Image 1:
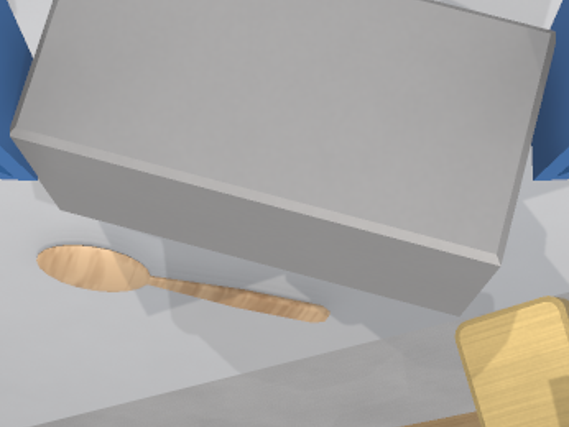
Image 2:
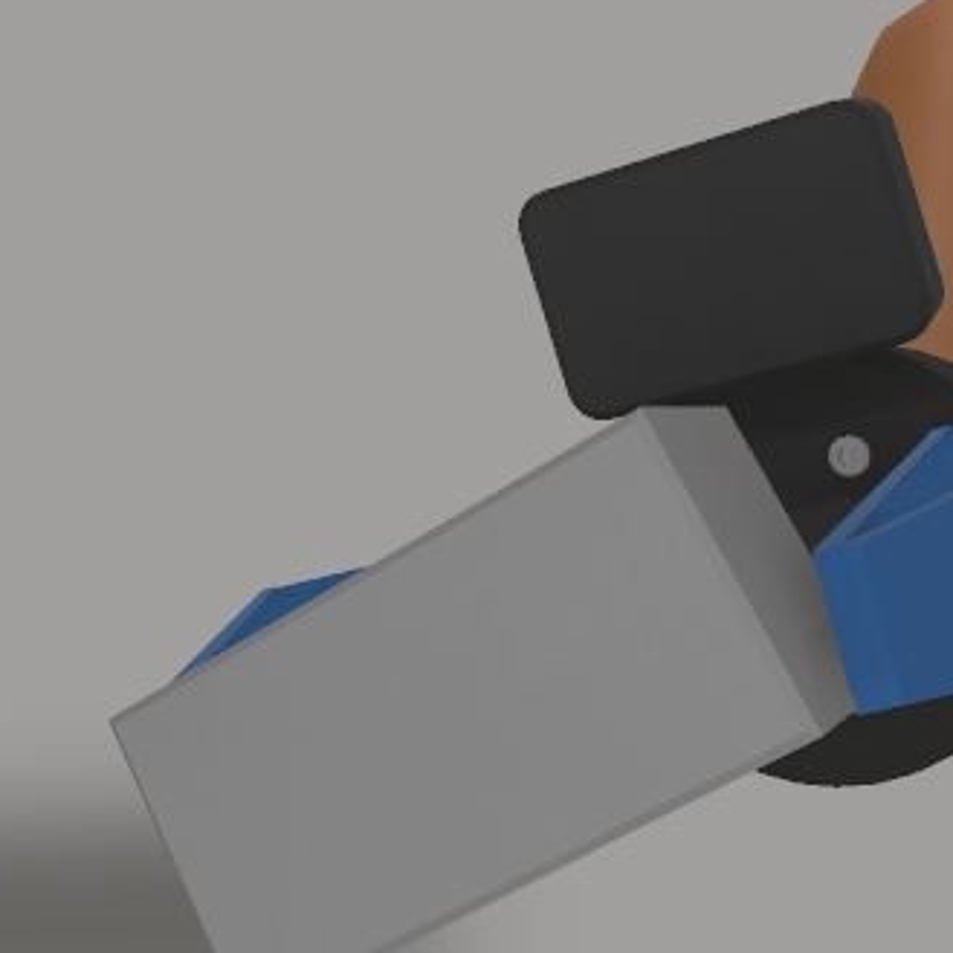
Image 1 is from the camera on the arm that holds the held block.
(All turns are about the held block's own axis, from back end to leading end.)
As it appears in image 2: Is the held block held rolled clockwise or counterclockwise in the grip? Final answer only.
Counterclockwise
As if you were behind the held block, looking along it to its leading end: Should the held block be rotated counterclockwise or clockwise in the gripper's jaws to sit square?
Counterclockwise
